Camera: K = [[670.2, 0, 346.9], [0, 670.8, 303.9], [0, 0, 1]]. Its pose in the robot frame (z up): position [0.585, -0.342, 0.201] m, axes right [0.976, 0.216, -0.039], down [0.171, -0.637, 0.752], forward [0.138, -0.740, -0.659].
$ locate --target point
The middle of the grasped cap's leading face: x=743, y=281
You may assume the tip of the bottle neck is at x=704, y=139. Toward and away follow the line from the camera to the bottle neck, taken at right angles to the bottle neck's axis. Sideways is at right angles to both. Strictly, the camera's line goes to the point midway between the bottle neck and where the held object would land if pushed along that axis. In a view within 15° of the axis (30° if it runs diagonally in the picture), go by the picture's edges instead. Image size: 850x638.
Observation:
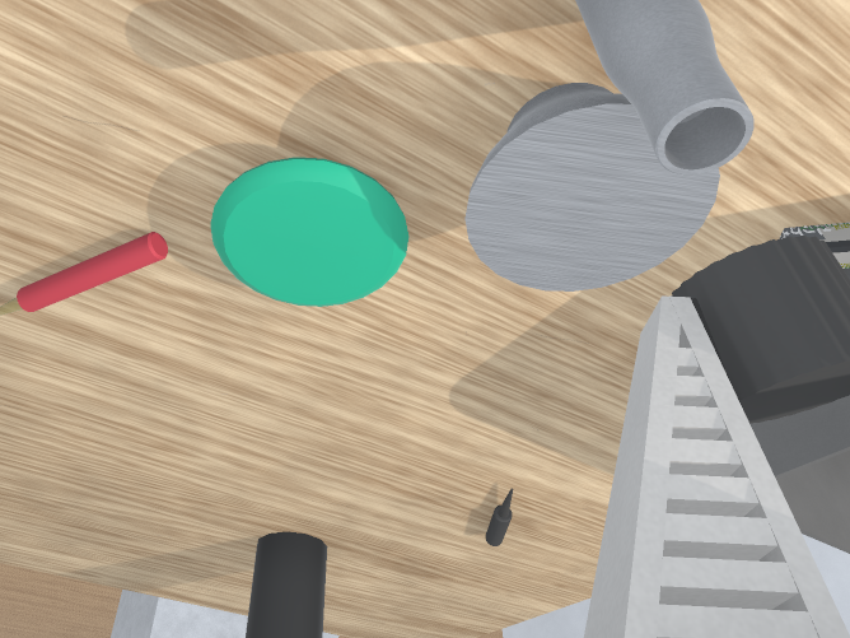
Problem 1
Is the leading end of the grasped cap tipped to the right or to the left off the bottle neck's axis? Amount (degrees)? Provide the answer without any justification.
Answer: left, 3°

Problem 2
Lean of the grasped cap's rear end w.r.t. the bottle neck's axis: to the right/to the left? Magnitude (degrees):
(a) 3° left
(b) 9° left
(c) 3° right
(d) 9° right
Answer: c
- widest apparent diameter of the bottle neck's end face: 105 px
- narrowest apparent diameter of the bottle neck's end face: 67 px

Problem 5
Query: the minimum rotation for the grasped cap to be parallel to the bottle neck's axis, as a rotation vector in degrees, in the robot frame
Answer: [-8, -15, 0]
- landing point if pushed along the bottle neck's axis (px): x=664, y=116

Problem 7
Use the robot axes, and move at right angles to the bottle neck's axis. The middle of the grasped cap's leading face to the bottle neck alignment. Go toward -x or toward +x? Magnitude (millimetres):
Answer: +x, 11.1 mm
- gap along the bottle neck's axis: 45.8 mm

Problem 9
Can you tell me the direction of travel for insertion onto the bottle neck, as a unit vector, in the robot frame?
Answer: [0.00, 0.00, -1.00]

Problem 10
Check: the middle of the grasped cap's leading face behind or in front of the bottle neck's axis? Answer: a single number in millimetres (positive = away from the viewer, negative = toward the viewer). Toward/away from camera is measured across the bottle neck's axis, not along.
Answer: -10.5

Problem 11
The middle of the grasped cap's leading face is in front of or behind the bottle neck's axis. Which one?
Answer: in front

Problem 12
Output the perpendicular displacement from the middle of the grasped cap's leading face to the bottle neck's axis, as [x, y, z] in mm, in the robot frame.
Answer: [11.1, -2.9, 0.0]
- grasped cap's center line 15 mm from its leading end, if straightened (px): x=779, y=357

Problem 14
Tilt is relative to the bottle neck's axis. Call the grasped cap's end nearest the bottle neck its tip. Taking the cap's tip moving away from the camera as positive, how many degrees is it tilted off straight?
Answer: -17°

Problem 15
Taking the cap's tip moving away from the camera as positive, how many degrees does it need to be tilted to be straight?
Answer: 17°
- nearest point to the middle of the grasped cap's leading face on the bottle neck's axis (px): x=791, y=305

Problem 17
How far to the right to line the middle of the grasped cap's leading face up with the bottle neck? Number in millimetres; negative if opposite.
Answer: +4.6

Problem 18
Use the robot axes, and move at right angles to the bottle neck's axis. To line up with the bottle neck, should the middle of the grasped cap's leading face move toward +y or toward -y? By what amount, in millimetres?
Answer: -y, 2.9 mm
